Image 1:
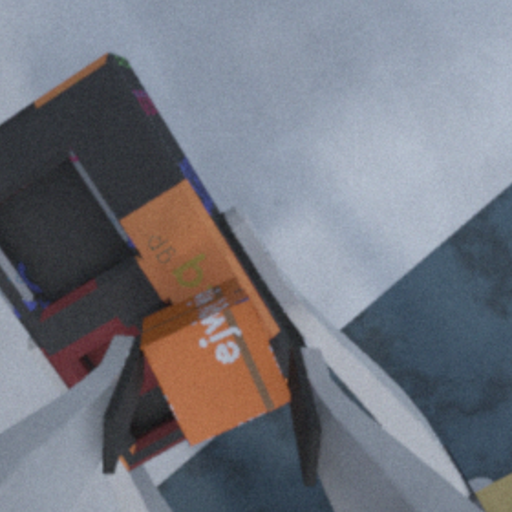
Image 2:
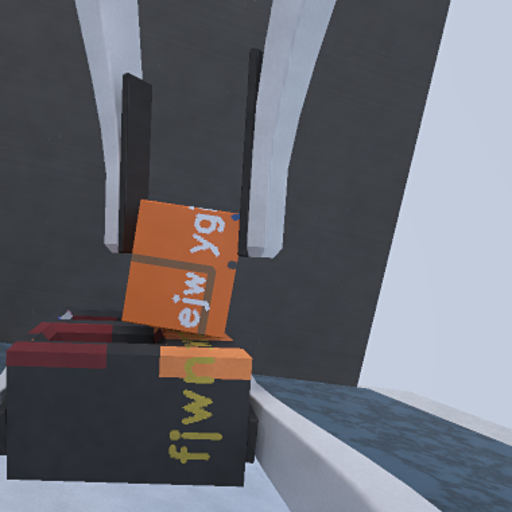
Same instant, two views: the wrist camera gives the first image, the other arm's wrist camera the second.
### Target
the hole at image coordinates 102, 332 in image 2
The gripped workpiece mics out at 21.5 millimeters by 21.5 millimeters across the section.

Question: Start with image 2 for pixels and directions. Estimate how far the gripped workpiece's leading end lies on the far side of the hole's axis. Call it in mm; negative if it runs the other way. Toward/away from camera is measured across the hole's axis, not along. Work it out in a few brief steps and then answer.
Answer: Image 2: leading end at [174, 325], hole at [102, 332]
Image 1: leading end at [209, 341], hole at [150, 378]
Let g be the gap along the axis, d the offset away from image 2's camera, and s the offset to the right in image 2
s ≈ 16.3 mm
In image 2 it looks 2.1 mm out along the axis: 0.99 g + 0.14 d - 0.01 s = 2.1
In image 1 it looks 10.1 mm across the axis (right is positive): -0.74 d + 0.67 s = 10.1
Solving: g = 2.1 mm, d = 1.1 mm
Answer: 1.1
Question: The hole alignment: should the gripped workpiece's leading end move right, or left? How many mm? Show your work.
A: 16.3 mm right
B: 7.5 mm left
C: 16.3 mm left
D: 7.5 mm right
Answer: Leading end at [174, 325], hole at [102, 332]
Gap along the axis ≈ 2.1 mm
Pushed straight in, it lands at [174, 334]
Its miss has a component of 71.6 px right
Scale that way ≈ 4.4 px/mm
Offset = 71.6 / 4.4 = 16.3 mm
Answer: C
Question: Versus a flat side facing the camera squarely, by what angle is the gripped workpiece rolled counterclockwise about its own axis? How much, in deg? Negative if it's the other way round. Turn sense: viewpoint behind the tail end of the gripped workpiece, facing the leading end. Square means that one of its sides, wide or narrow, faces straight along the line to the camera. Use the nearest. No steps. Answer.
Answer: -2
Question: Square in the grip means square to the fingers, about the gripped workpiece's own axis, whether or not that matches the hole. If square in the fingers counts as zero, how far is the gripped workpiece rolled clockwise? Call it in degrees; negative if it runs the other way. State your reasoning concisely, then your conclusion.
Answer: Across its leading end, its midline runs from [128, 317] to [221, 333]
Square in the fingers, that would run from [136, 316] to [216, 334]
So it's rolled about 28° counterclockwise
Answer: -28
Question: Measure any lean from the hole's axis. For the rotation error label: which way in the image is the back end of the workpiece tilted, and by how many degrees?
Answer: Right, 7°
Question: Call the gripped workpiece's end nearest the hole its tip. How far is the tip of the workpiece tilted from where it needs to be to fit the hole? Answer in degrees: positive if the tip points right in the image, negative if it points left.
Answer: -7°
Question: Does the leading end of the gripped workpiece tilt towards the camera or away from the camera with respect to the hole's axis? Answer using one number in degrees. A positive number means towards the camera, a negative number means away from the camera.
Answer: 1
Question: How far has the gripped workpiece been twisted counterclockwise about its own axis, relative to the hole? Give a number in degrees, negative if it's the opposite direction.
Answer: -8
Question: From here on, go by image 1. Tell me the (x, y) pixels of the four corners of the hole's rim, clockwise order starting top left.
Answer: [76, 361], [166, 307], [223, 394], [135, 444]
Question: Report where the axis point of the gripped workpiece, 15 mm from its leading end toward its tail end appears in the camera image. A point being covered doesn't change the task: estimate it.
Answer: [214, 359]
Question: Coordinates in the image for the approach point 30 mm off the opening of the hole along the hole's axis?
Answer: [133, 435]
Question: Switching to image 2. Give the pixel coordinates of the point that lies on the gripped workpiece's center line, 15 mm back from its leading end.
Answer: [185, 259]
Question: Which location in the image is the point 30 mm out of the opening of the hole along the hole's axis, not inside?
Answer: [106, 196]
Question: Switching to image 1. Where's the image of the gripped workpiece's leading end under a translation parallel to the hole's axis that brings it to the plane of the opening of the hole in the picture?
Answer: [210, 338]
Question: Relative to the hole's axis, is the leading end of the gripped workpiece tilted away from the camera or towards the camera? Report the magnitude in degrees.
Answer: 6° away
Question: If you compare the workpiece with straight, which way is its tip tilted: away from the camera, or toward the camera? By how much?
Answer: Away from the camera, 6 degrees
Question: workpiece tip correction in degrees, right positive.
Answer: 5
